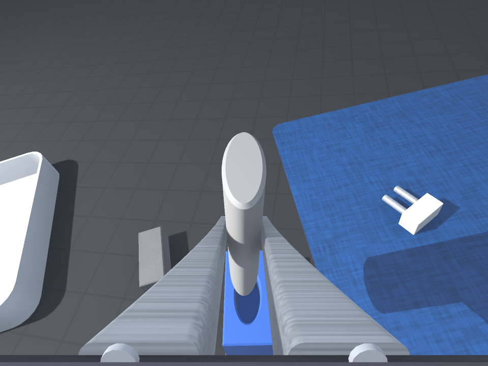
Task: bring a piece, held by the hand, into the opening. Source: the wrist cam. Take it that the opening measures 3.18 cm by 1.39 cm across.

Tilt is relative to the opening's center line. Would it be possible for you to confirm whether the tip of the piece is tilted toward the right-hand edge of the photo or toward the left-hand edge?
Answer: It is tilted toward the left-hand edge.
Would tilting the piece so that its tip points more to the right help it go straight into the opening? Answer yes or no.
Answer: yes
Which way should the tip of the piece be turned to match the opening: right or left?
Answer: Right
